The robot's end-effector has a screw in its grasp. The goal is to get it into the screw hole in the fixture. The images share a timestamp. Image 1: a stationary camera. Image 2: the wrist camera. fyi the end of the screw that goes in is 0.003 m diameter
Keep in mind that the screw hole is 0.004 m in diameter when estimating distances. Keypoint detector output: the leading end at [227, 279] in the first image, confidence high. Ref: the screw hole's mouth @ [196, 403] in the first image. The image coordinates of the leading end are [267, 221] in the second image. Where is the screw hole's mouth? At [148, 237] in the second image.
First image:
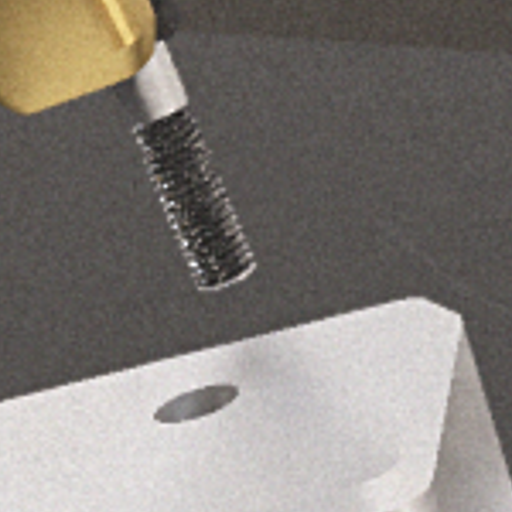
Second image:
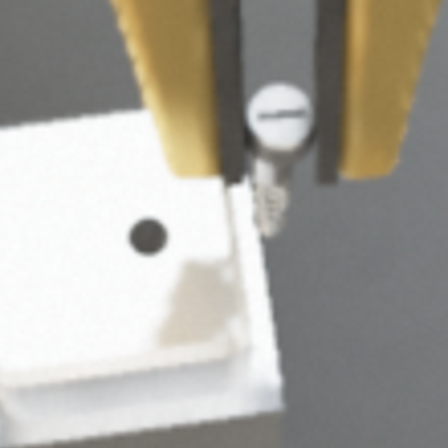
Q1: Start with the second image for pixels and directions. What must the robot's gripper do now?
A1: Swing the screw's rear end 3 degrees left and 6 degrees to the near side, pivoting on its leading end. Shift the screw 10.5 mm left. Then guide it straight in.
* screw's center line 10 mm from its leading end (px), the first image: [145, 81]
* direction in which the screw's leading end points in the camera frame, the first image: [0.40, 0.88, 0.25]
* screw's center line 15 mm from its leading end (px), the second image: [279, 130]
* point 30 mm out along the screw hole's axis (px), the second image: [127, 79]
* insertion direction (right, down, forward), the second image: [0.00, 0.15, 0.99]
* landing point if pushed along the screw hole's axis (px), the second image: [267, 229]
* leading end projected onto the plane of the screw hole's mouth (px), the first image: [239, 315]
